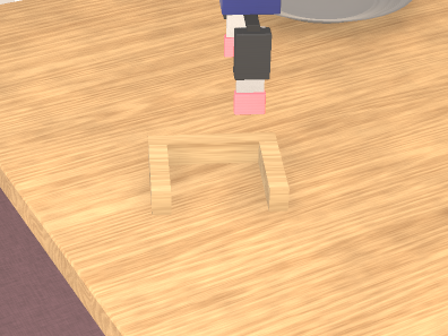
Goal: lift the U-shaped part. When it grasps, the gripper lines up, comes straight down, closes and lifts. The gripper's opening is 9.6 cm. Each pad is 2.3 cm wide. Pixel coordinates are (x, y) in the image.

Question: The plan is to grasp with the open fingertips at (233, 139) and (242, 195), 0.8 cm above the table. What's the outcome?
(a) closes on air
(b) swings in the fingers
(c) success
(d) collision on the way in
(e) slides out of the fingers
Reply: c
